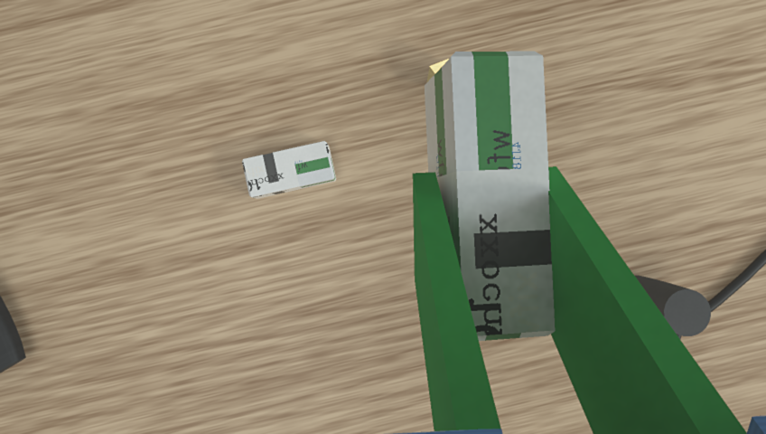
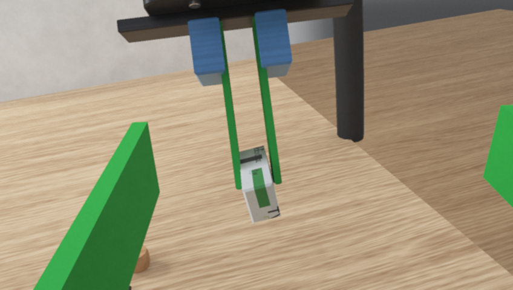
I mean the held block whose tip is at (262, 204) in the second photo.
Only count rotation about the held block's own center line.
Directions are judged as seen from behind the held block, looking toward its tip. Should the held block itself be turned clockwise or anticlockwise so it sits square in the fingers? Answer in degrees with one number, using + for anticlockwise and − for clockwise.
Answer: 8
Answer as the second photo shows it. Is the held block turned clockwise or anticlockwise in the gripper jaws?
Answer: anticlockwise
